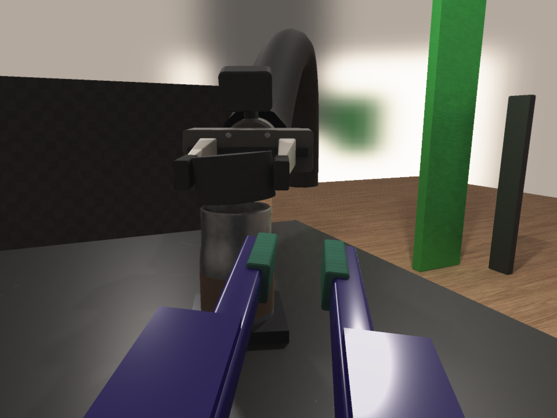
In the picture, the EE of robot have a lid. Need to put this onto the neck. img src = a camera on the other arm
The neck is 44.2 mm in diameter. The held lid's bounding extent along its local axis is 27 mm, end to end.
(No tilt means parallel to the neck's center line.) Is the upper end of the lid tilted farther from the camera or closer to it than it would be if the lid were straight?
farther

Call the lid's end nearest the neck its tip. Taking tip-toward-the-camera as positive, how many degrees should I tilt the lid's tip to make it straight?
-2.9 degrees

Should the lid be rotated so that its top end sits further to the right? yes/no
yes
